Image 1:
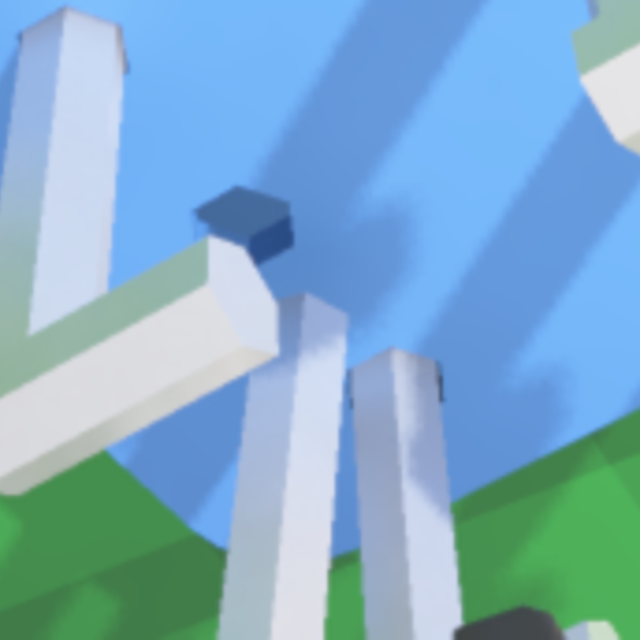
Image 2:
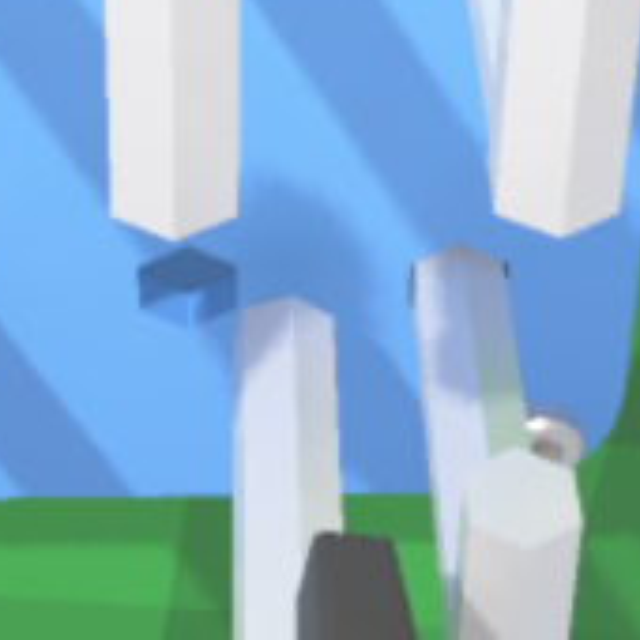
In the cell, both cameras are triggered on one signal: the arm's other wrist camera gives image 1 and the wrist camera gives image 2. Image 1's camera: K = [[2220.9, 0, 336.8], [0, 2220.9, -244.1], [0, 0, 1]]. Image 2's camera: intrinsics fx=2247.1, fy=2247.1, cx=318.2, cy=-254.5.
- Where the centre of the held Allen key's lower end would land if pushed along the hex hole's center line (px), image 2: (281, 284)
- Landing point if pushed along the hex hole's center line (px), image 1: (300, 283)
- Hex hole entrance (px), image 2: (187, 287)
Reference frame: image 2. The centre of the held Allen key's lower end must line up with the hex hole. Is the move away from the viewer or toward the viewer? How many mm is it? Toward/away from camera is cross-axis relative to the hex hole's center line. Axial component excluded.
0 mm
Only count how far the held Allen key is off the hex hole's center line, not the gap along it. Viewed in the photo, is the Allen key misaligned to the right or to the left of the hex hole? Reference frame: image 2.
Right
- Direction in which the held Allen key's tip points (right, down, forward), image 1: [0.06, -0.56, 0.83]
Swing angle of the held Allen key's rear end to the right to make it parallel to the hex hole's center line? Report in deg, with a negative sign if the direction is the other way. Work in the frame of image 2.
0
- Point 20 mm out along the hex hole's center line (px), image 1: (242, 473)
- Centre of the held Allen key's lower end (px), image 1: (301, 322)
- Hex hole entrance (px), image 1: (242, 228)
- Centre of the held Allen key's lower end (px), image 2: (282, 324)
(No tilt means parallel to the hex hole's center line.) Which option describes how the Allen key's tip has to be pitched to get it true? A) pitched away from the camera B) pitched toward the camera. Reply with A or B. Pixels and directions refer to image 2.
A
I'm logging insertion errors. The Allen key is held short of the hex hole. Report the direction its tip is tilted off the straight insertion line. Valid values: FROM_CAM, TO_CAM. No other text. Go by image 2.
TO_CAM
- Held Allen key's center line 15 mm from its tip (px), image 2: (287, 534)
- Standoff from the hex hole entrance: 4 mm
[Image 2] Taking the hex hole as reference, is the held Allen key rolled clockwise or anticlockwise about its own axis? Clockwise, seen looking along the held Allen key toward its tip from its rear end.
Clockwise
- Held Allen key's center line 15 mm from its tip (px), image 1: (281, 522)
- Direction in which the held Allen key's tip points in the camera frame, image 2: [-0.03, -0.60, 0.80]
